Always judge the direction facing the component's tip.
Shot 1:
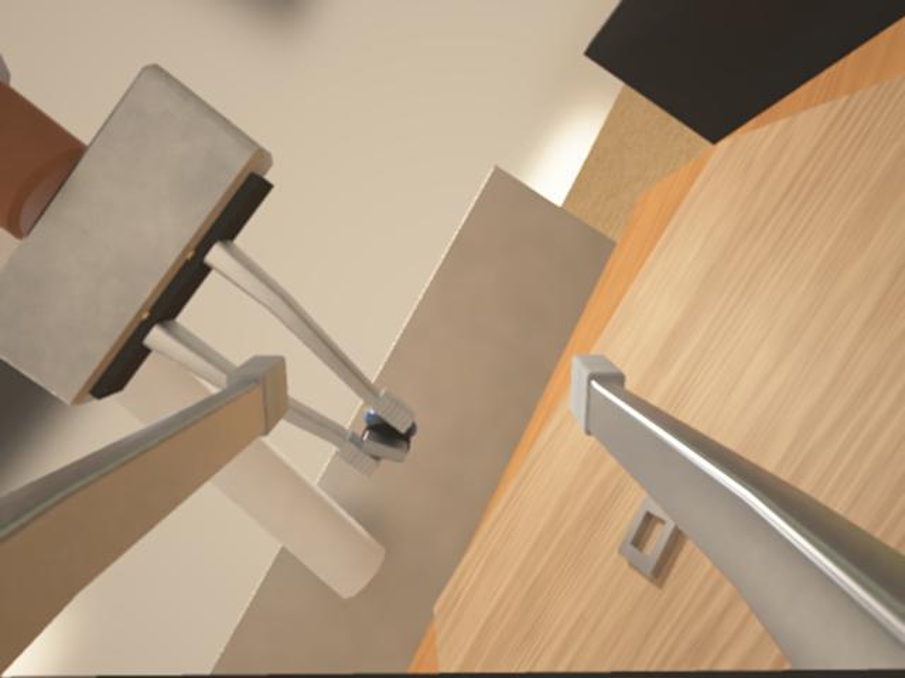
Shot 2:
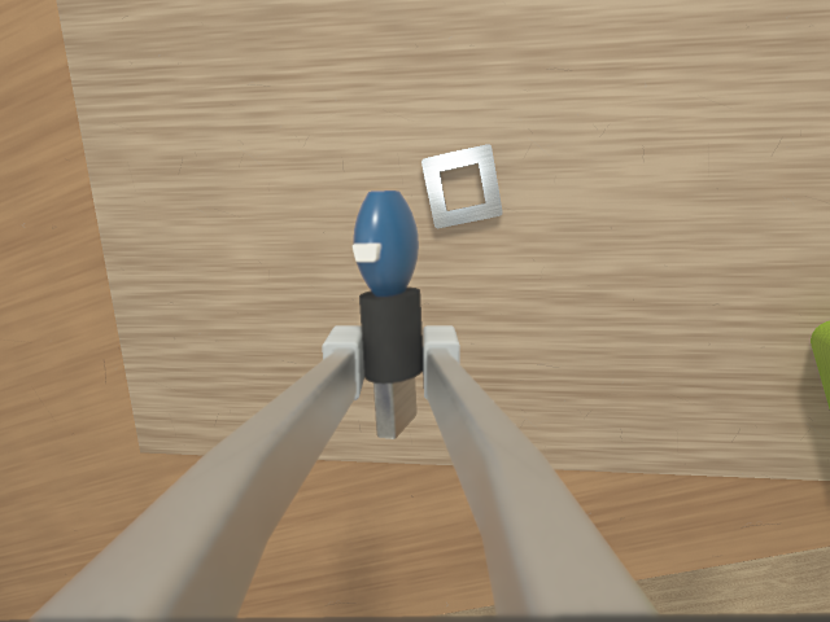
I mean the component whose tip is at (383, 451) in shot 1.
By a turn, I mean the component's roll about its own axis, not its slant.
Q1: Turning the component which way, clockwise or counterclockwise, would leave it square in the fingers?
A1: clockwise
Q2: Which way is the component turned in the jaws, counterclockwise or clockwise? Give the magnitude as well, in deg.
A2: counterclockwise, 19.6 deg
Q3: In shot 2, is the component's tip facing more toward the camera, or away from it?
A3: away
